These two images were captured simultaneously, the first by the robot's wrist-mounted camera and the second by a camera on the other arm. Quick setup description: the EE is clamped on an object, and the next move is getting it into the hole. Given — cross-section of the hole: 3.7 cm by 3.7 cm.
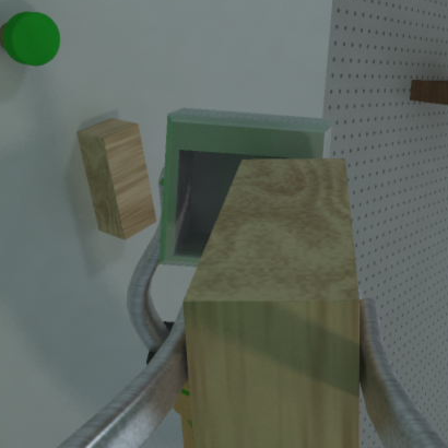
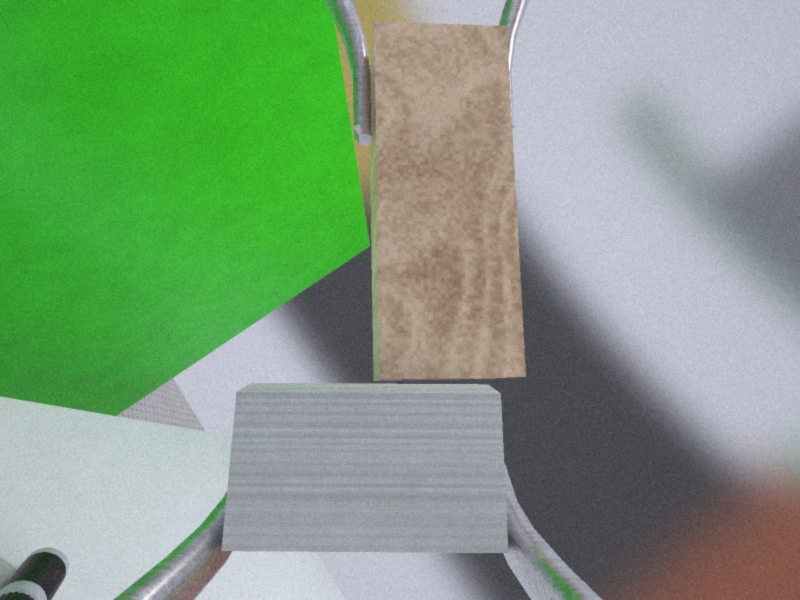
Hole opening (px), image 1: (230, 207)
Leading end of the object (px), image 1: (294, 207)
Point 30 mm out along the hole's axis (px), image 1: (219, 229)
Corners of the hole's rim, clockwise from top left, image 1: (179, 149), (288, 157), (280, 263), (173, 255)
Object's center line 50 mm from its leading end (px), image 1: (285, 281)
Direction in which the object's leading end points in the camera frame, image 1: [0.03, -0.25, 0.97]
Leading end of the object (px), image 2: (442, 379)
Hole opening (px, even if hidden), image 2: (355, 397)
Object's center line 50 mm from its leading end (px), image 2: (435, 193)
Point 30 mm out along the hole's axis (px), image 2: (359, 284)
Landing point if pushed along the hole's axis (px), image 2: (442, 399)
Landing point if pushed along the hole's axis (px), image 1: (294, 203)
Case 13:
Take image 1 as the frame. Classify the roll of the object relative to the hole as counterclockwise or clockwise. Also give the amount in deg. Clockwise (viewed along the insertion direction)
Counterclockwise, 5°
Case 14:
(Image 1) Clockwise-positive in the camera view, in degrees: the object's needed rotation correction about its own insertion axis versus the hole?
5°
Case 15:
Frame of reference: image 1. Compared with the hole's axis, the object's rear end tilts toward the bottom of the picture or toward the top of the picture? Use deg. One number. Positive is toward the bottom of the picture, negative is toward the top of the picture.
+9
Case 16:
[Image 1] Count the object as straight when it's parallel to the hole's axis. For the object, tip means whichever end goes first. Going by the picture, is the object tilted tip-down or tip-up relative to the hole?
tip-up
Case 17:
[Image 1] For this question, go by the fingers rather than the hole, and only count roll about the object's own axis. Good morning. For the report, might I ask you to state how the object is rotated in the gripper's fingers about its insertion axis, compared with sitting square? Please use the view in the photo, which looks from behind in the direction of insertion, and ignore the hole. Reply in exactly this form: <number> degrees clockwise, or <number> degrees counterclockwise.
3 degrees counterclockwise
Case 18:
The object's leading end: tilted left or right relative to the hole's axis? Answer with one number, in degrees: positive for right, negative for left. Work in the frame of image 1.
+2
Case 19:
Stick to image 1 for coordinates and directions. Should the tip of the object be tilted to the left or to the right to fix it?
The tip should be tilted to the left.
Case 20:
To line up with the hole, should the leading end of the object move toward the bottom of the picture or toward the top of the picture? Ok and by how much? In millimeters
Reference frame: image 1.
Down, 1.1 mm
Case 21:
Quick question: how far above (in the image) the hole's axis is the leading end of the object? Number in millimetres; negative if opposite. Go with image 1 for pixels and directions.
+1.1
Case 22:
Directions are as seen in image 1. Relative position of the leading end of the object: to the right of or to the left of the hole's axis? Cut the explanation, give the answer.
Right
